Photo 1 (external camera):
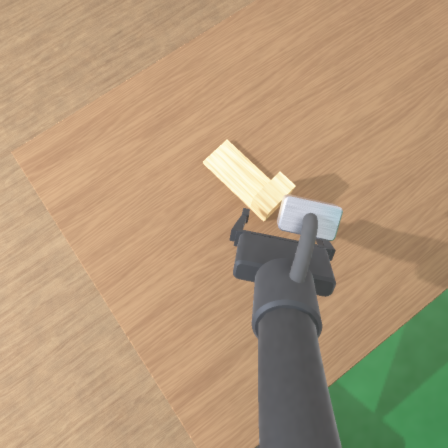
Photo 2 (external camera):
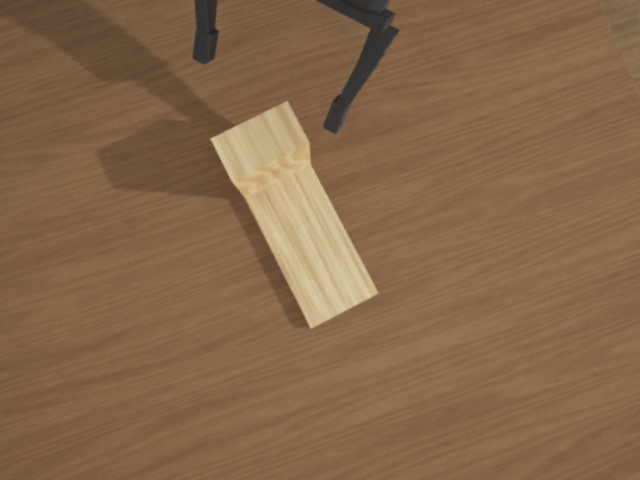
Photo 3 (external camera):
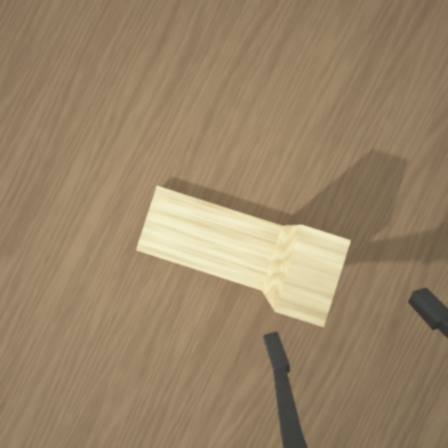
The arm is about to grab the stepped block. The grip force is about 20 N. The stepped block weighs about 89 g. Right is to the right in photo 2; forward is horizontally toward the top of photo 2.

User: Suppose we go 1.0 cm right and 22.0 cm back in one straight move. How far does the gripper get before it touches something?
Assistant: About 6.1 cm
